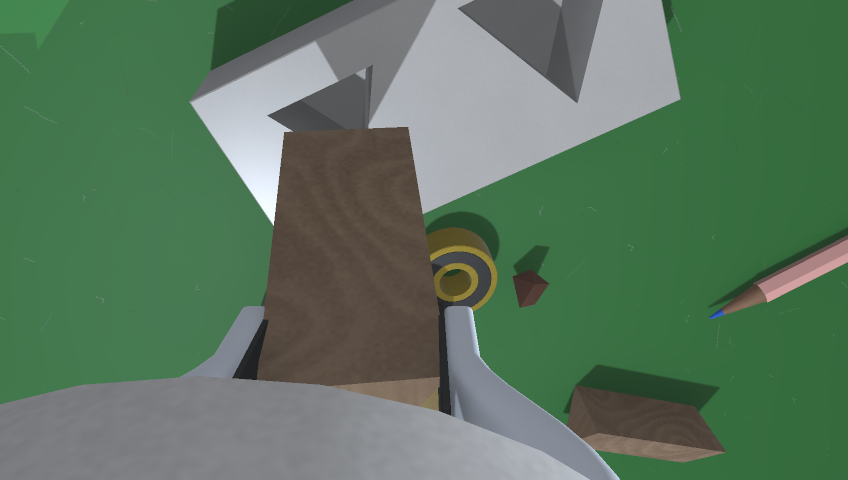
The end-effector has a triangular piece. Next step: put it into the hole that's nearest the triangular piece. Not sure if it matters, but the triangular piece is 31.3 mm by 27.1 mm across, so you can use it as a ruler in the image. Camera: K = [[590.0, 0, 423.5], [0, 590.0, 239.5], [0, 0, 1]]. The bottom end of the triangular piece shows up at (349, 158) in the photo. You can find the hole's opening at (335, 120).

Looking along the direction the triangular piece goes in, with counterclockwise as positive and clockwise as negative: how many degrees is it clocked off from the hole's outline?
-23°

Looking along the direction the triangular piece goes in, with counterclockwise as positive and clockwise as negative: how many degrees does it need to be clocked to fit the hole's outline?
23°

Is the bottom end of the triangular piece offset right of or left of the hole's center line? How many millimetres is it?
right, 3.6 mm

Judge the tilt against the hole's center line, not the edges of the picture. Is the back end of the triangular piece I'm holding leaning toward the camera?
No.

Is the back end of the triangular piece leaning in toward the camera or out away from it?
away

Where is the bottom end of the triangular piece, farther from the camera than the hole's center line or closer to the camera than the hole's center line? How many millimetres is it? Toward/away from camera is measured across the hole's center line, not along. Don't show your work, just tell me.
farther, 0.2 mm

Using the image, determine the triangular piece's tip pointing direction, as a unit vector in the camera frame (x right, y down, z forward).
[-0.11, -0.68, 0.72]

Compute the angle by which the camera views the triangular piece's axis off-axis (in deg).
35°

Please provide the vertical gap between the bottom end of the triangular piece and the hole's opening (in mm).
29.8 mm
